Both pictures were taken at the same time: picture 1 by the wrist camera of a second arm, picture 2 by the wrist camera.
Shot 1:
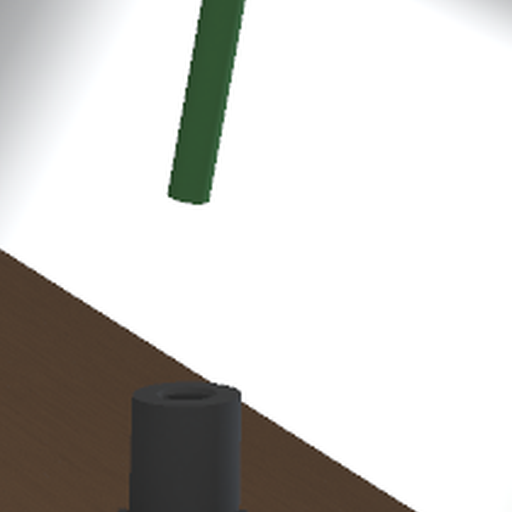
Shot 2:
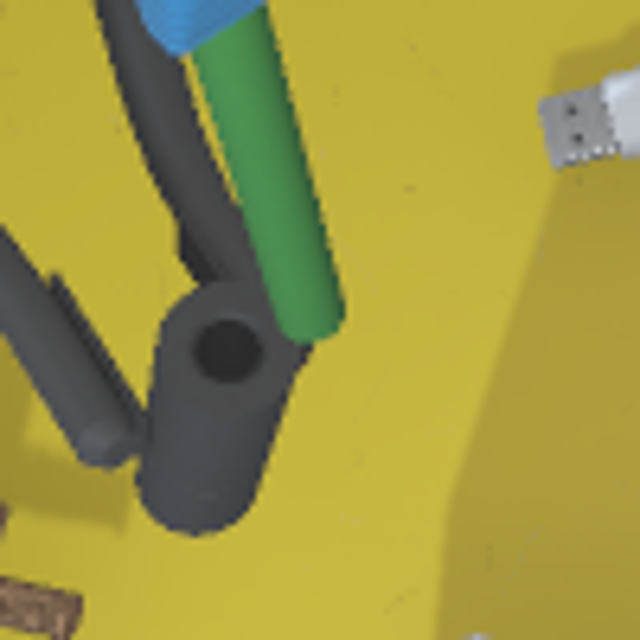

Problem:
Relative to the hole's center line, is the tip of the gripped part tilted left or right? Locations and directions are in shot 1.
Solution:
Left
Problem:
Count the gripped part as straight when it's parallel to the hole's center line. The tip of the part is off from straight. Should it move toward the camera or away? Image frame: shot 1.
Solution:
toward
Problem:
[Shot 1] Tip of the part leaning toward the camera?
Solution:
No
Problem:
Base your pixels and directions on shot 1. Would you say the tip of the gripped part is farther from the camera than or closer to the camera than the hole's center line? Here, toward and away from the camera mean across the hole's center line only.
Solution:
Farther
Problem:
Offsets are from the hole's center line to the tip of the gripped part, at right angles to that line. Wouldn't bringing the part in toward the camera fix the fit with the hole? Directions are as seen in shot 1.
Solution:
Yes
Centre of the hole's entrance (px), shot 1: [187, 393]
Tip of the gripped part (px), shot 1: [188, 197]
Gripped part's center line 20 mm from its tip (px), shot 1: [216, 41]
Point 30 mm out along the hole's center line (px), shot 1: [193, 133]
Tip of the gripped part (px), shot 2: [311, 312]
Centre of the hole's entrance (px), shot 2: [229, 347]
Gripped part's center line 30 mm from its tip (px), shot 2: [249, 99]
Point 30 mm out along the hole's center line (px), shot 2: [263, 202]
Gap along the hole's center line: 2.20 cm
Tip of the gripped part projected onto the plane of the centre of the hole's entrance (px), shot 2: [280, 408]
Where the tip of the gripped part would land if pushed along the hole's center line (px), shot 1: [183, 380]
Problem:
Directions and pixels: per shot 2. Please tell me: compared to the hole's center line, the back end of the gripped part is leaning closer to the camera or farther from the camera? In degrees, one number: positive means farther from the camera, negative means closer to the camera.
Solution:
2
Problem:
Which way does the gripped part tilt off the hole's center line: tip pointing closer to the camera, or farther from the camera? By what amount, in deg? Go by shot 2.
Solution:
Closer, 2°
